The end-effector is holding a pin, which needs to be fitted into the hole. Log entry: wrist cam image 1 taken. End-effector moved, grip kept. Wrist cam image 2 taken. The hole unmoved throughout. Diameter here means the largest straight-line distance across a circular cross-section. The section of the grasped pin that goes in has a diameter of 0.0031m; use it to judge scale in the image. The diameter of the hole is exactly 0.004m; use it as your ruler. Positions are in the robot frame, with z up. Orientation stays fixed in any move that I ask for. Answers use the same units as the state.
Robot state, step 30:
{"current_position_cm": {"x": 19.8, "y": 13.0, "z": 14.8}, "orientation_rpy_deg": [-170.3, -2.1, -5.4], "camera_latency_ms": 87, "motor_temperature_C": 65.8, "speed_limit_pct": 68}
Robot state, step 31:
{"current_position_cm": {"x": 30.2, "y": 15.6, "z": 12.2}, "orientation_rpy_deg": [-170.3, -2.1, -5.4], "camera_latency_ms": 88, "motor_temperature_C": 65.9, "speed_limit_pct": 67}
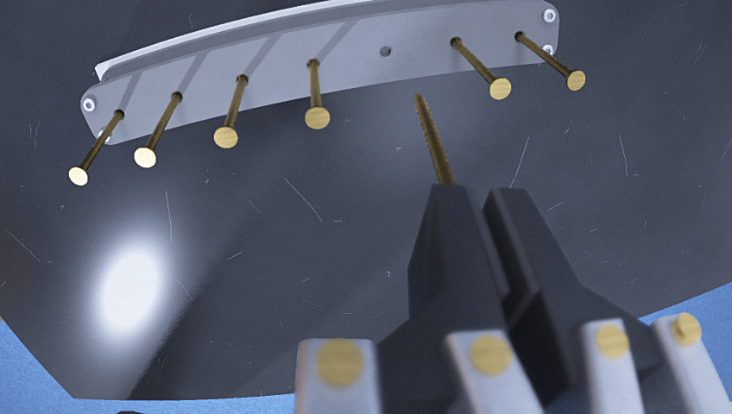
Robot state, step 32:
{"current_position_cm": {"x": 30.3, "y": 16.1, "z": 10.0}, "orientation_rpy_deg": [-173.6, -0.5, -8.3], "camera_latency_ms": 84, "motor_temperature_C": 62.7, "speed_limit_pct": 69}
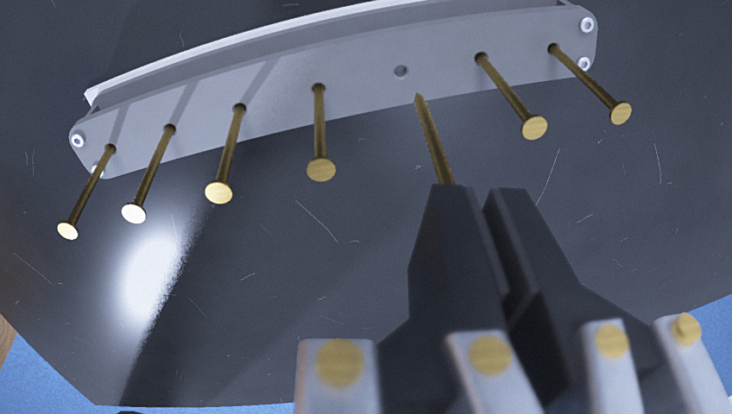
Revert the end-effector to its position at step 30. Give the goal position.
{"x": 19.8, "y": 13.0, "z": 14.8}
